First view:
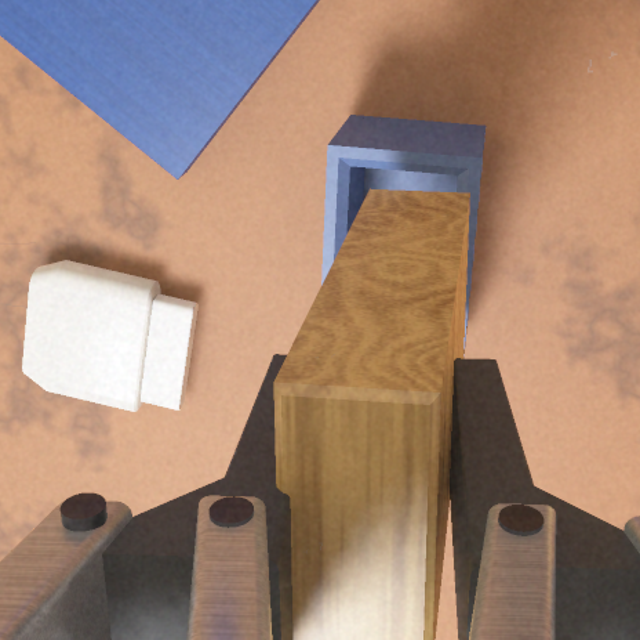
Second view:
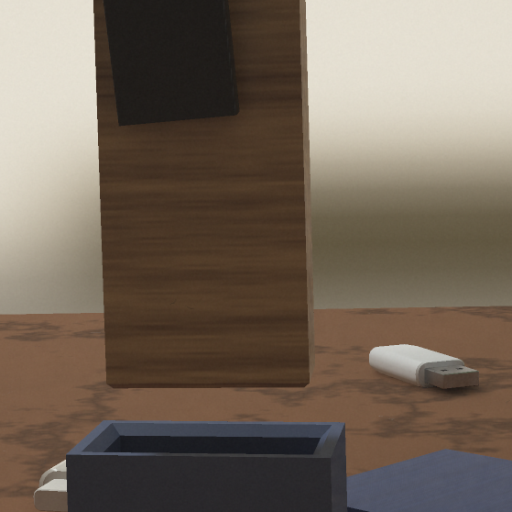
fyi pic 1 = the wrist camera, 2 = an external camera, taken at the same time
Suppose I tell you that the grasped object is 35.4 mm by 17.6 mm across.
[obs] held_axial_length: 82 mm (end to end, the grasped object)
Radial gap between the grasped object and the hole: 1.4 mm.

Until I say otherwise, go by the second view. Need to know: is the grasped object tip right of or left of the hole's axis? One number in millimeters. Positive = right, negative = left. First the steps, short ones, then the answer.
Tip at (213, 379), hole at (209, 438)
Gap along the axis ≈ 11.7 mm
Pushed straight in, it lands at (215, 444)
Its miss has a component of 5.0 px right
Scale that way ≈ 5.54 px/mm
Offset = 5.0 / 5.54 = 0.9 mm
So: 0.9
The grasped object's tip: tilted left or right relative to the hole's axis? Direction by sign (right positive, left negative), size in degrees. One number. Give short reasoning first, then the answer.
Tip at (213, 379)
30 mm back along its center line: (208, 211)
If it were straight, that would be at (208, 211)
The difference has a component of 0.0 px left
At about 5.64 px/mm, that's 0.0 / 5.64 = 0.0 mm
Its rear end leans asin(0.0 / 30) = 0° that way
So: 0
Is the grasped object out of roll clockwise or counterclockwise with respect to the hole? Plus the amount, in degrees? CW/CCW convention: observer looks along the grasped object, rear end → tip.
3° counterclockwise
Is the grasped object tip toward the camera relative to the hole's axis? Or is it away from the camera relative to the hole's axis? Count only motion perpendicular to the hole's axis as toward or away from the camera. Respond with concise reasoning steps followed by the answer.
The second view: tip at (213, 379), hole at (209, 438)
The first view: tip at (417, 284), hole at (396, 269)
Let g be the gap along the axis, d the offset away from the second view's camera, and s the offset to the right in the second view
s ≈ 0.9 mm
In the second view it looks 10.2 mm out along the axis: 0.98 g + 0.22 d = 10.2
In the first view it looks 4.5 mm across the axis (right is positive): -0.92 d - 0.39 s = 4.5
Solving: g = 11.6 mm, d = -5.3 mm
So: Toward
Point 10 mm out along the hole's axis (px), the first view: (390, 287)
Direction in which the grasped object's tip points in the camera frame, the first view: [0.13, -0.32, 0.94]
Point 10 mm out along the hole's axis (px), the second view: (208, 383)
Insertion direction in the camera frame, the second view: [0.03, 1.00, 0.06]
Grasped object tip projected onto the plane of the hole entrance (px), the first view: (423, 263)
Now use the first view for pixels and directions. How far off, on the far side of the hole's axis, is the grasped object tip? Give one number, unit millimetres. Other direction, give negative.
-2.7
